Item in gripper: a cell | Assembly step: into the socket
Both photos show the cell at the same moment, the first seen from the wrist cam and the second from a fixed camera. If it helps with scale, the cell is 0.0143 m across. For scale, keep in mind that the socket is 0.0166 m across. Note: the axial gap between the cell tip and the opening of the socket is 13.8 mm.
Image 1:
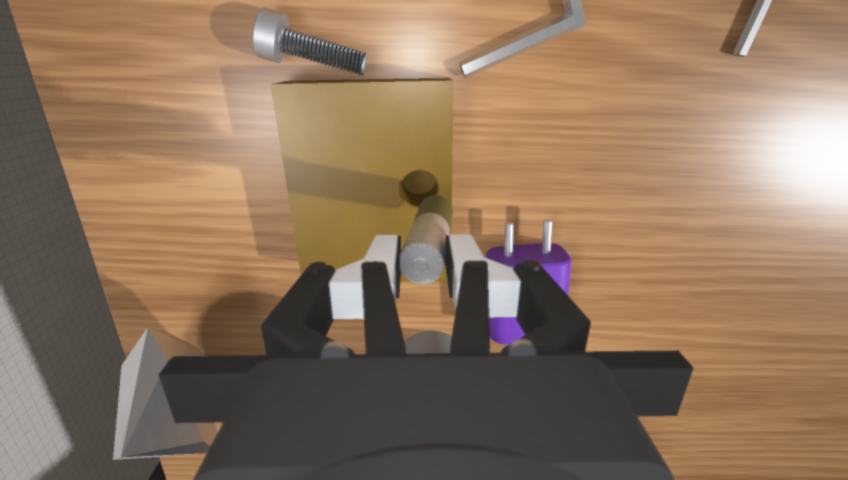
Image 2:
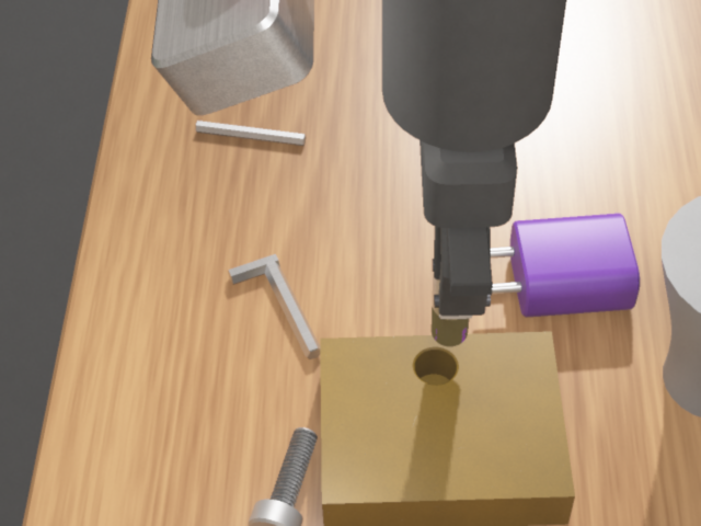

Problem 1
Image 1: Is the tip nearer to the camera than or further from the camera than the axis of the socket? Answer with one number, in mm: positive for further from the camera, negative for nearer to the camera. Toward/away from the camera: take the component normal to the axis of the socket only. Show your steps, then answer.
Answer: Image 1: tip at [435, 211], socket at [419, 189]
Image 2: tip at [449, 330], socket at [435, 365]
Let g be the gap along the axis, d the offset away from image 1's camera, and s the offset to the right in image 1
s ≈ 6.6 mm
In image 1 it looks 9.2 mm out along the axis: 0.3 g + 0.95 d - 0.06 s = 9.2
In image 2 it looks 13.8 mm out along the axis: 0.56 g + 0.14 d + 0.82 s = 13.8
Solving: g = 13.5 mm, d = 5.8 mm
So: +5.8

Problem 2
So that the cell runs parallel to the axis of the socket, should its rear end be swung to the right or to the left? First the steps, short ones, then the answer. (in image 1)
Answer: Tip at [435, 211]
50 mm back along its center line: [420, 264]
If it were straight, that would be at [442, 267]
The difference has a component of 21.8 px to the left
At about 3.24 px/mm, that's 21.8 / 3.24 = 6.7 mm
Its rear end leans asin(6.7 / 50) = 8° that way, so its tip points to the right
So: Right

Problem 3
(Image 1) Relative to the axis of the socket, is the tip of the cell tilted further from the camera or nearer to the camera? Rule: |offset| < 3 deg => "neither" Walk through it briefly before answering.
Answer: If it were straight, the cell would be seen about 21° from end-on
It's seen about 20° from end-on
Its rear end leans 21 - 20 = 1° nearer to the camera, so its tip points further from the camera
So: neither
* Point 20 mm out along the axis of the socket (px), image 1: [419, 204]
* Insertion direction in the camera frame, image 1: [-0.02, -0.41, 0.91]
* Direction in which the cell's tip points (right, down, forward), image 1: [0.12, -0.39, 0.91]
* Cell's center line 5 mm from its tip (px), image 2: [449, 324]
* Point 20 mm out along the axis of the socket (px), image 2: [437, 336]
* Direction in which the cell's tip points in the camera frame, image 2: [0.04, 0.50, 0.86]
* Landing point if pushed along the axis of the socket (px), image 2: [448, 351]
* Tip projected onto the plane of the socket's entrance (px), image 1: [434, 200]

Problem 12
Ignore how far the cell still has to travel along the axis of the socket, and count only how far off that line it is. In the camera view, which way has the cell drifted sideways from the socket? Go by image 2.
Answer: To the right

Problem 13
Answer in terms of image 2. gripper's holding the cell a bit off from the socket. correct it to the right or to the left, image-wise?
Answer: to the left
